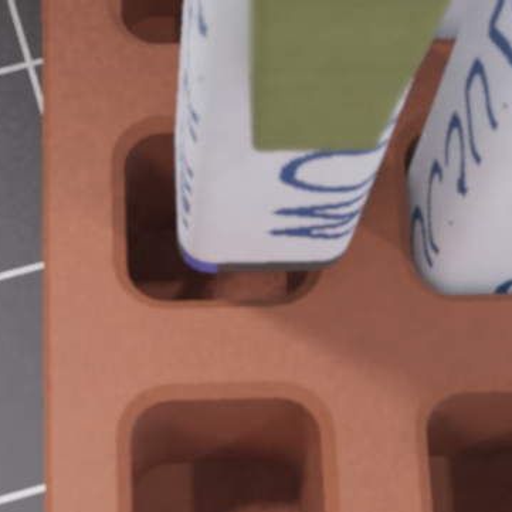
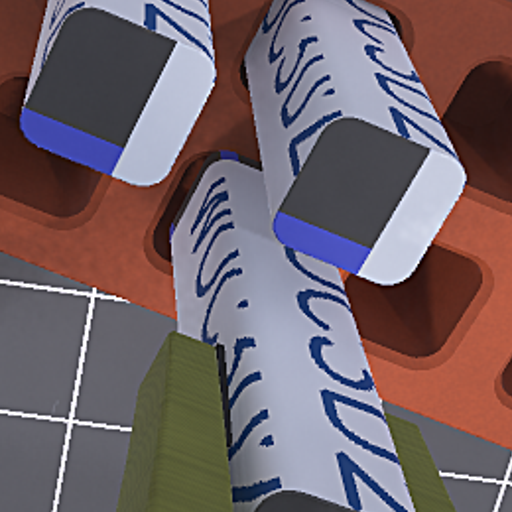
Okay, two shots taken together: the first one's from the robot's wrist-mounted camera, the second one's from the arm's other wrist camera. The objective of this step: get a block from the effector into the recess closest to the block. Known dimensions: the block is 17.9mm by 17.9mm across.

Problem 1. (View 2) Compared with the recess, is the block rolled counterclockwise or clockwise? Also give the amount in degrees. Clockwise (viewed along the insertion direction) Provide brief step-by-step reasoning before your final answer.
Across its tip, its midline runs from (187, 193) to (294, 234)
Matched to the recess, that would run from (187, 193) to (294, 234)
So it's rolled about 0°
Answer: 0 degrees

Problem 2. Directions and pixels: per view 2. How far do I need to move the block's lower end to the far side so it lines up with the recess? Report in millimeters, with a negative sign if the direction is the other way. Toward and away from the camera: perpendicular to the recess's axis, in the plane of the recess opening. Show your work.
View 2: tip at (241, 214), recess at (229, 228)
View 1: tip at (260, 192), recess at (216, 209)
Let g be the gap along the axis, d the offset away from view 2's camera, and s the offset to the right in view 2
s ≈ 2.1 mm
In view 2 it looks -1.9 mm out along the axis: 0.51 g + 0.86 d - 0.01 s = -1.9
In view 1 it looks 2.1 mm out along the axis: 0.42 g - 0.56 d - 0.72 s = 2.1
Solving: g = 3.2 mm, d = -4.1 mm
Answer: +4.1

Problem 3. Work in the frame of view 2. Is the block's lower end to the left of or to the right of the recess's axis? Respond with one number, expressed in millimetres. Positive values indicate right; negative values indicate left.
+2.1

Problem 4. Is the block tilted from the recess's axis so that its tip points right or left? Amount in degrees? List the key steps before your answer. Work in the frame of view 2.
Tip at (241, 214)
50 mm back along its center line: (285, 433)
If it were straight, that would be at (269, 435)
The difference has a component of 15.9 px right
At about 8.88 px/mm, that's 15.9 / 8.88 = 1.8 mm
Its tail end leans asin(1.8 / 50) = 2° that way, so its tip points left
Answer: left, 2 degrees
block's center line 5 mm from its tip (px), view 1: (264, 173)
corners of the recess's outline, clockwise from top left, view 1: (122, 127), (303, 123), (313, 293), (126, 297)
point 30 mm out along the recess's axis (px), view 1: (228, 68)
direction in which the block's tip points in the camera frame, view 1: [-0.04, 0.25, 0.97]
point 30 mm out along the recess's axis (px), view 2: (241, 344)
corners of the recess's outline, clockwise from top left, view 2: (197, 150), (317, 199), (259, 302), (142, 256)
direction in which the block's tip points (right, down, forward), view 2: [-0.04, -0.35, 0.94]
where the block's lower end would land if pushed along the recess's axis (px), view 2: (240, 203)
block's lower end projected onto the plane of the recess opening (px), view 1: (258, 205)
